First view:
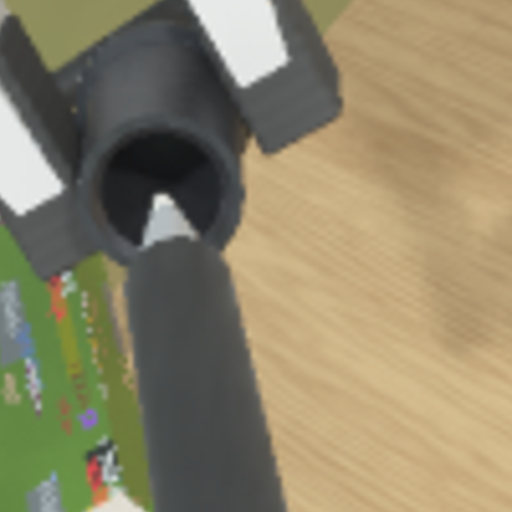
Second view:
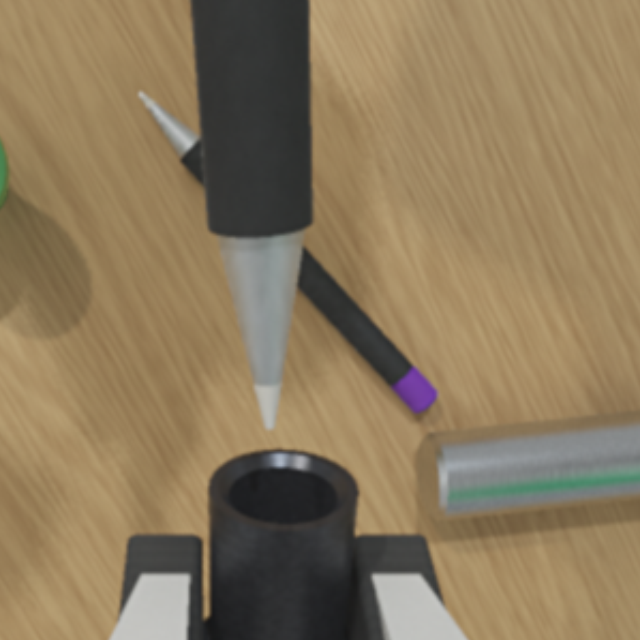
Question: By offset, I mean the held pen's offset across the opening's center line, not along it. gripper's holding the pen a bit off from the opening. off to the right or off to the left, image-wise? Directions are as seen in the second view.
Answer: to the left

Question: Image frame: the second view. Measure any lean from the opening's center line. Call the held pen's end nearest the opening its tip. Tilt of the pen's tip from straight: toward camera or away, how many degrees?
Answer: Toward, 2°

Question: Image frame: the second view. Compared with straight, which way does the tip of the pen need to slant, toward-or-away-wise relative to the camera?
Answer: Away from the camera

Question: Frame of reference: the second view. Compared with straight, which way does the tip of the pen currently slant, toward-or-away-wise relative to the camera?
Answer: Toward the camera

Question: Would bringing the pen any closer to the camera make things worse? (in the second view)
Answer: Yes

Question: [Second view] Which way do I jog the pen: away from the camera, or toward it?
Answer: away

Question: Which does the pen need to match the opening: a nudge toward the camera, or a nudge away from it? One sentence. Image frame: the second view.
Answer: It needs a nudge away from the camera.

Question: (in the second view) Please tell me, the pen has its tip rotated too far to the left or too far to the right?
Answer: Too far to the right.

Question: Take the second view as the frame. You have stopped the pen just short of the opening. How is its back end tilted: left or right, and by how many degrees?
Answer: Left, 4°

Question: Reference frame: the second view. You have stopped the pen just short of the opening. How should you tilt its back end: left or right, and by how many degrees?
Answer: Right, 4°
